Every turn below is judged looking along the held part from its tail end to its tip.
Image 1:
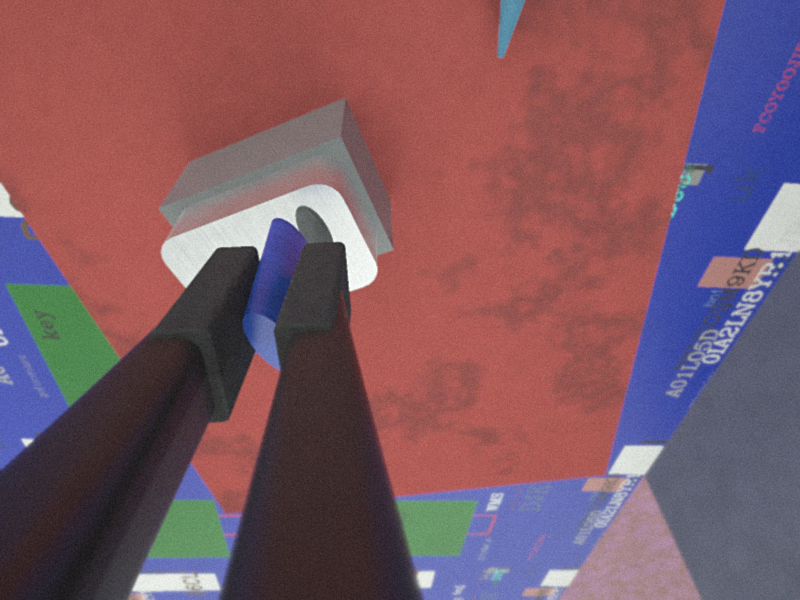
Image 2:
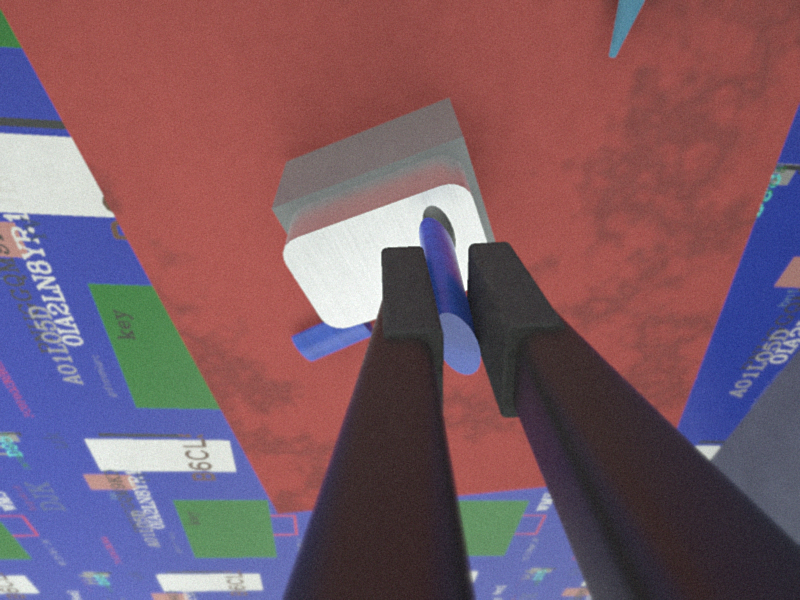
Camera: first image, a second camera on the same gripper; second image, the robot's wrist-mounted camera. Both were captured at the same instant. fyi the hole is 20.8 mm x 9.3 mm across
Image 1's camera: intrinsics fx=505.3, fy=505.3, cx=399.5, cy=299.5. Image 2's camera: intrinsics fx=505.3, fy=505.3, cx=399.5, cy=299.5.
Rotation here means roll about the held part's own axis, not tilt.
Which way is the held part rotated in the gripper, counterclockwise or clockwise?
counterclockwise
